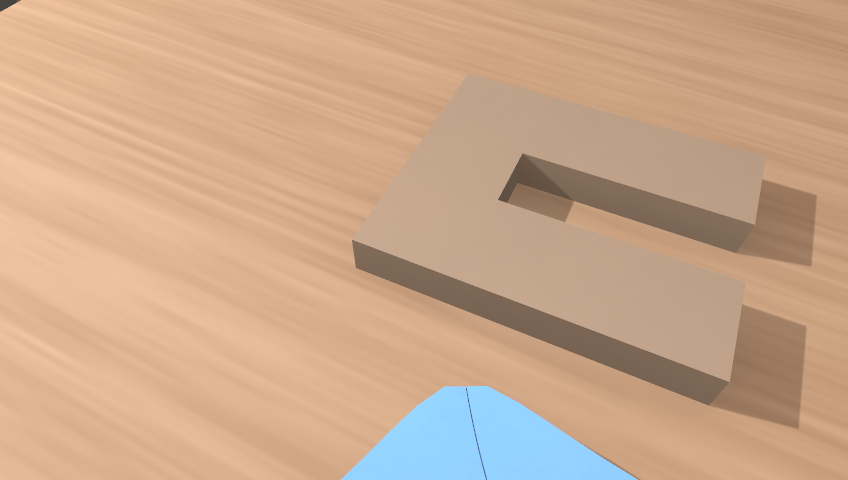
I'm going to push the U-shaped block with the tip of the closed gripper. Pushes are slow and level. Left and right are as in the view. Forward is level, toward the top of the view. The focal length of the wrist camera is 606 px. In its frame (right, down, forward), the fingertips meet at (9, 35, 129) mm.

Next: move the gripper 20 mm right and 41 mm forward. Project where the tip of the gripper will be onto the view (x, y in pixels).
(536, 251)

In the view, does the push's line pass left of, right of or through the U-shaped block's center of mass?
Through it

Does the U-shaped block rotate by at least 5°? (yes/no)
no

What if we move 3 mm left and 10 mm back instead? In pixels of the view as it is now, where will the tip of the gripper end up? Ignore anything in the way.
(453, 448)

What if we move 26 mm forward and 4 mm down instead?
(459, 312)

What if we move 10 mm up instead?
(468, 382)
